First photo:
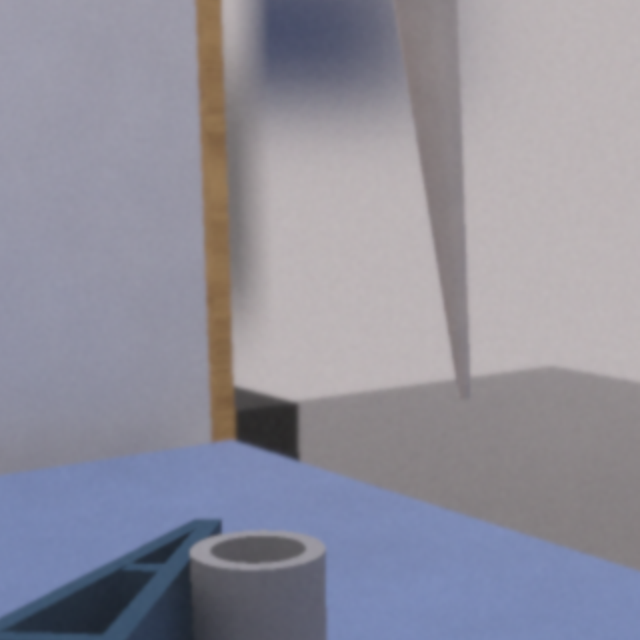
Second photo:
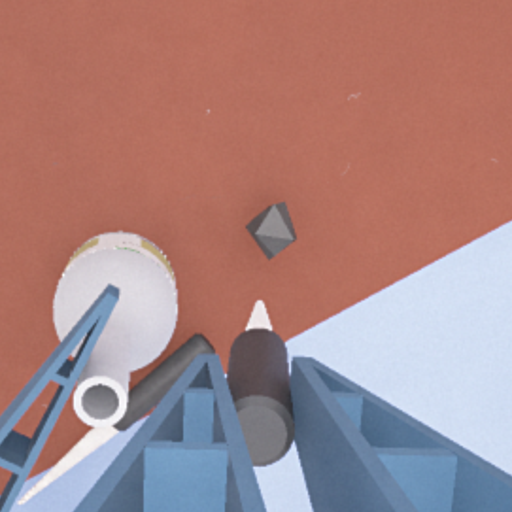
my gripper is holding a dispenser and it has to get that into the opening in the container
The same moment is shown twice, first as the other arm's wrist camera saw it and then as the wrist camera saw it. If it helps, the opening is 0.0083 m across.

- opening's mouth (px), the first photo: (258, 549)
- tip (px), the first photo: (465, 398)
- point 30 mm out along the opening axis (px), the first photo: (248, 190)
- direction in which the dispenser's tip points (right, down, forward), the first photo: [0.11, 0.96, 0.27]
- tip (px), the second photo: (259, 303)
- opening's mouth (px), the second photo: (100, 402)
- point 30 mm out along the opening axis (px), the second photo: (91, 455)
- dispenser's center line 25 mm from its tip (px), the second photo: (259, 330)
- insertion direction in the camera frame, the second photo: [0.01, -0.28, 0.96]
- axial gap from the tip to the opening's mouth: 7 mm
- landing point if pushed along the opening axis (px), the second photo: (256, 295)
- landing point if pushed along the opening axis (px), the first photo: (464, 455)
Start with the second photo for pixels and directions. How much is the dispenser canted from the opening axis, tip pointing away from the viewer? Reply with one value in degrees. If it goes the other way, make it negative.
3
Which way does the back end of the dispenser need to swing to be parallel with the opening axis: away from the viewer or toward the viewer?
away
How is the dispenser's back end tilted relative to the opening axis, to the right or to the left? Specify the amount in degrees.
6° left
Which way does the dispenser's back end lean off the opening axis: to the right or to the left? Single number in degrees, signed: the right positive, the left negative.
-6
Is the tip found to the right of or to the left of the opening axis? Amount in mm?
35 mm right
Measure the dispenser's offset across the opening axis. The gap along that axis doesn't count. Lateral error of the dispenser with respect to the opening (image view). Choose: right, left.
Right
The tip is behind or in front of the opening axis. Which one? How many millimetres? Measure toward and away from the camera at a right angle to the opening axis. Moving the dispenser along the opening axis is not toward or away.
21 mm in front
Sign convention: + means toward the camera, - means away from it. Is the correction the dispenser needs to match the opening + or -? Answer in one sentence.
The correction is -.
